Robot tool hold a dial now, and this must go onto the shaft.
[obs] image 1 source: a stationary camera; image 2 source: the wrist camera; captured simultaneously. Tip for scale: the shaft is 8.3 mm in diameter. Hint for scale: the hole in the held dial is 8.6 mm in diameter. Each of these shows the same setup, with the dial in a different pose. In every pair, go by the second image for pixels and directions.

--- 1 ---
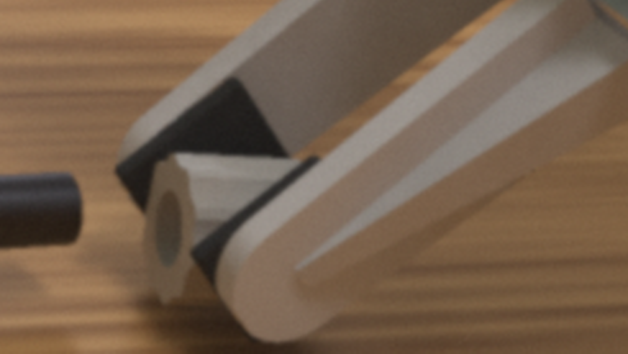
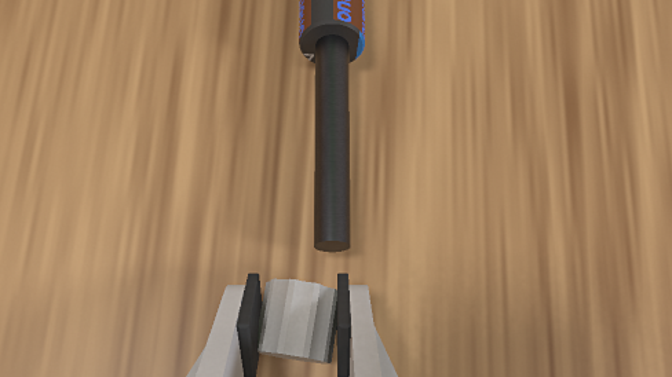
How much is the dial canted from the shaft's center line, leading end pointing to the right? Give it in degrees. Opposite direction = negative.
9
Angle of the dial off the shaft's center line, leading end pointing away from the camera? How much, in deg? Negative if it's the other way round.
-2
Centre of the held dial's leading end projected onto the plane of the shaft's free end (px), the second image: (304, 246)
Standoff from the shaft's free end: 10 mm

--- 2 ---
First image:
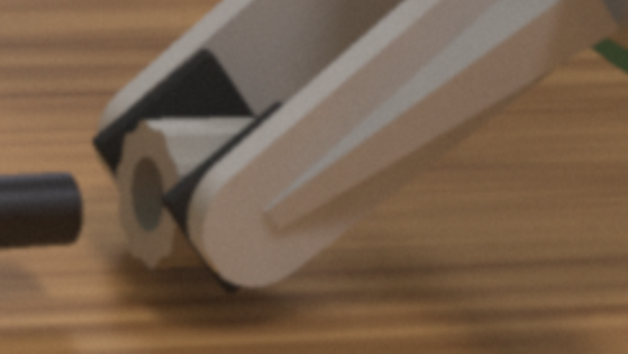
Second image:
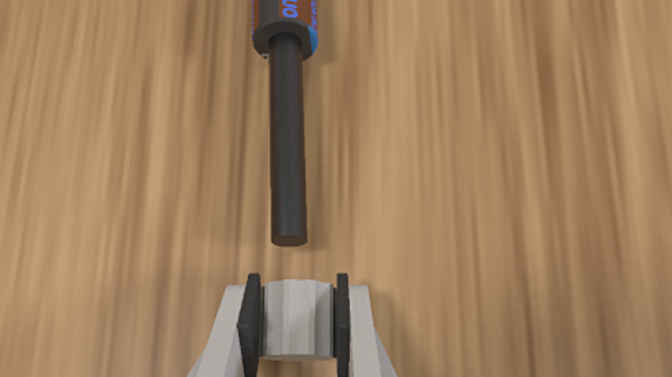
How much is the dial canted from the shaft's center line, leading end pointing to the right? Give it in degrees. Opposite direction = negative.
2
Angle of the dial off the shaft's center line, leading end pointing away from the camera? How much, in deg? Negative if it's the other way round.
-1
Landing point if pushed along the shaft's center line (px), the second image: (297, 240)
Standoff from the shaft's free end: 11 mm
